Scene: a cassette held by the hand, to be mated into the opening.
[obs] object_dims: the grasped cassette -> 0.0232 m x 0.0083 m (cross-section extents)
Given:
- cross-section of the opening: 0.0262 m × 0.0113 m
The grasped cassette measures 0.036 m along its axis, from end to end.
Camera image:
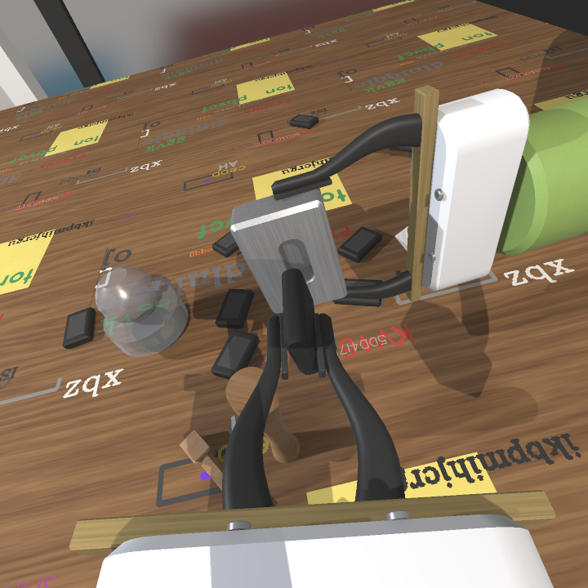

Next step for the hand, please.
Shift the cassette 2.4 mm further from the camera. Then slide it straight in.
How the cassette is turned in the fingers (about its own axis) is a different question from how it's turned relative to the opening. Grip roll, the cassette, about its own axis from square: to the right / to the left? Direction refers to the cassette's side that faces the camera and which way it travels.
left
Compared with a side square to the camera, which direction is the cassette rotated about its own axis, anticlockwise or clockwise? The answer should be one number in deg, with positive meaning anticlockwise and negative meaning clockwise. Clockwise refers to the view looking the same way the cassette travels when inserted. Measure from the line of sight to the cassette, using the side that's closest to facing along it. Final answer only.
14
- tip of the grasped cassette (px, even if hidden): [297, 286]
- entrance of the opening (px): [297, 263]
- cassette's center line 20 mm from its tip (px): [301, 324]
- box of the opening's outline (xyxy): [279, 240, 313, 283]
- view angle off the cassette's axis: 44°
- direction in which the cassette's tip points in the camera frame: [-0.05, -0.71, 0.70]
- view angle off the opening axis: 41°
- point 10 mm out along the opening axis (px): [298, 278]
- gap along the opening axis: 17.6 mm
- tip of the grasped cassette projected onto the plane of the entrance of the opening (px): [295, 259]
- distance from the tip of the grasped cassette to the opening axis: 2.5 mm
